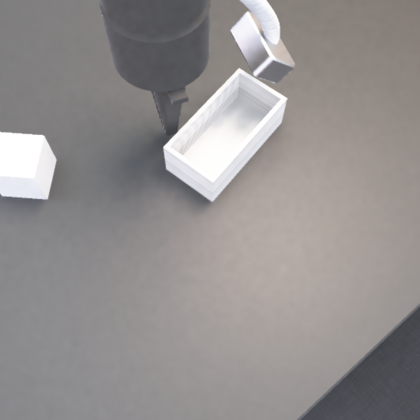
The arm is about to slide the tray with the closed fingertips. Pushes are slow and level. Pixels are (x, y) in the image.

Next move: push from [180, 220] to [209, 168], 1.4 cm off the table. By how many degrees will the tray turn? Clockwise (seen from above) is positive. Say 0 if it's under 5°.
0
